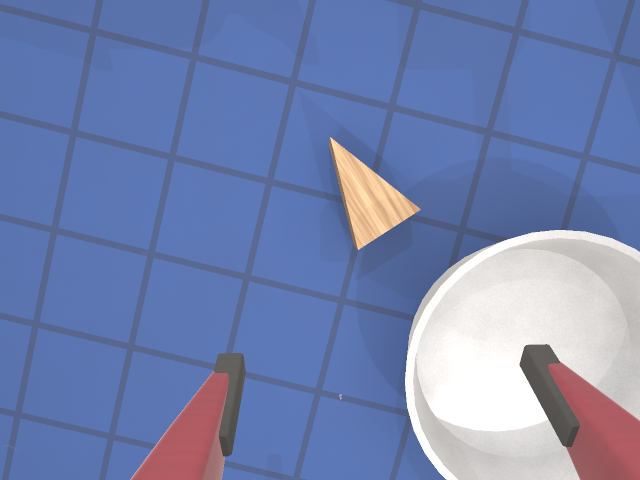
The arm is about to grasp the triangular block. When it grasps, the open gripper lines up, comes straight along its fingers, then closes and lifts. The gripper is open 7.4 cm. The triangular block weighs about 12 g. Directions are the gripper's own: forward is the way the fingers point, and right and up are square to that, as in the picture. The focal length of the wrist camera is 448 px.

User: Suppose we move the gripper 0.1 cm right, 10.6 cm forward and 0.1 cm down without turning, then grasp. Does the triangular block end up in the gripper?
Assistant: Yes.
